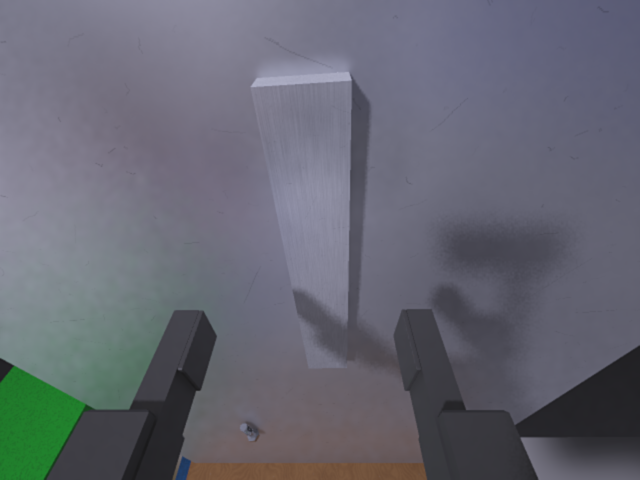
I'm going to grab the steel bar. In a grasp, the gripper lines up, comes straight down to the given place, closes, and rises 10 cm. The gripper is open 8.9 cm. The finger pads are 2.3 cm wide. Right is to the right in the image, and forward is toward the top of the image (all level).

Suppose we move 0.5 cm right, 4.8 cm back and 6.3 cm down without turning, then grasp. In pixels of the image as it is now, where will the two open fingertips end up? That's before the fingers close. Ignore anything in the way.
(259, 283) and (375, 282)

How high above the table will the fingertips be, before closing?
0.6 cm

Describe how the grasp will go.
It's held firmly, and lifts cleanly.

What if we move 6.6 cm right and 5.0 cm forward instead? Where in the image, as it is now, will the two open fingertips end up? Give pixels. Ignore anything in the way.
(358, 249) and (612, 247)

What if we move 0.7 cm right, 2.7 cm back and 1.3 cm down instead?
(243, 327) and (396, 327)
